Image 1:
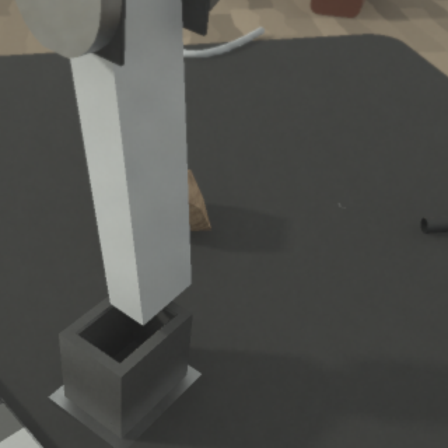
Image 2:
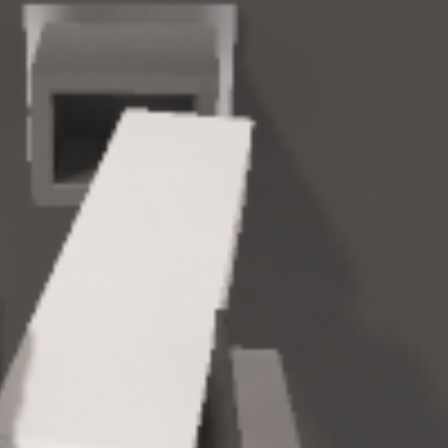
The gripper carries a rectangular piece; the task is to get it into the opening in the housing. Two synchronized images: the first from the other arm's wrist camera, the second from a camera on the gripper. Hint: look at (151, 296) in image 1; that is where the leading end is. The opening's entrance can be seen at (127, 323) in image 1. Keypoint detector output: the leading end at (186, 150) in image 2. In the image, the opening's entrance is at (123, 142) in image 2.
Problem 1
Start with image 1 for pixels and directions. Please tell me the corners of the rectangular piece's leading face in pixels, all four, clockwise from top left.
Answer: (116, 305), (159, 271), (185, 286), (143, 323)

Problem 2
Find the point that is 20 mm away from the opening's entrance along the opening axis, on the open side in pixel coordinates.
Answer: (127, 245)

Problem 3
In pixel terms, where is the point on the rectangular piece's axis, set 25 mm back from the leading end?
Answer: (142, 200)

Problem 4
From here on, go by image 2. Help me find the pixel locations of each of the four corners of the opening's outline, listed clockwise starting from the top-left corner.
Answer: (52, 95), (195, 97), (192, 187), (53, 185)

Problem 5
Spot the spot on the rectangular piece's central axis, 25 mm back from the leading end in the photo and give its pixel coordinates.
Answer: (160, 237)

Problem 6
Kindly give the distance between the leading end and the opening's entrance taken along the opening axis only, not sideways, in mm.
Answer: 2.2

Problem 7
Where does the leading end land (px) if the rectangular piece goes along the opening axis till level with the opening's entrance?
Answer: (186, 143)

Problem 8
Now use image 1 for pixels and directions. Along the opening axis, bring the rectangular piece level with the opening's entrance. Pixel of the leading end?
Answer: (151, 303)

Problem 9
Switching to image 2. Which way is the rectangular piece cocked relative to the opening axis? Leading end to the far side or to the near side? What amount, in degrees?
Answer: 1.9° to the far side

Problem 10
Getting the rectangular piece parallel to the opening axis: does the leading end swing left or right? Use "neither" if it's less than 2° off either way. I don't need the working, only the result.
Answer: Left

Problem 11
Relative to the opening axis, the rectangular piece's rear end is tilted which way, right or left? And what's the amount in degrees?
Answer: 5.9° left

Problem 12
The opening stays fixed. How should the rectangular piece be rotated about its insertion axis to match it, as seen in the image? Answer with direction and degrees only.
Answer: counterclockwise 2.6 degrees

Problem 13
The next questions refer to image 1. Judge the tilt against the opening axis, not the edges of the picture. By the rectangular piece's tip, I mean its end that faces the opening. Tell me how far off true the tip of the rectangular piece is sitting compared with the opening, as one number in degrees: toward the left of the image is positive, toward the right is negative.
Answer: -5.3°

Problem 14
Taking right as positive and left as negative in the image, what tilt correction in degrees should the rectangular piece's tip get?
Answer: -5.3°
